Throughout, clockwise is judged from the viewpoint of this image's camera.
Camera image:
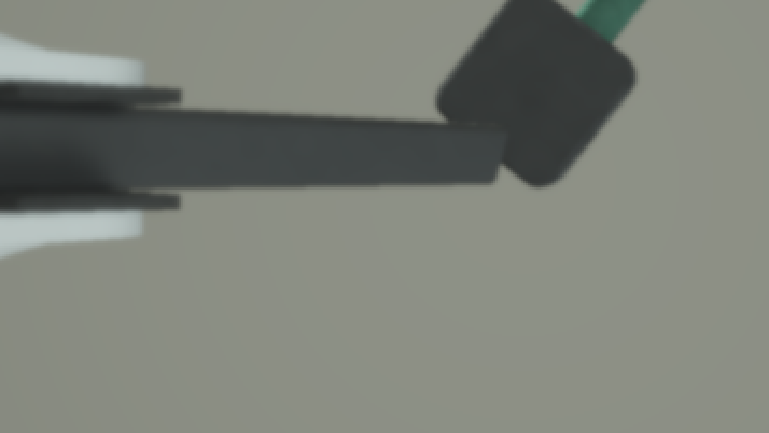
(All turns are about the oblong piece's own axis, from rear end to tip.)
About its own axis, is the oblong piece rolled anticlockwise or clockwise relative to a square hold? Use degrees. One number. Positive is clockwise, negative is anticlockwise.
+15
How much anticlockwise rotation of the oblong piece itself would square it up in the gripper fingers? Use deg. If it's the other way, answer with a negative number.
+15
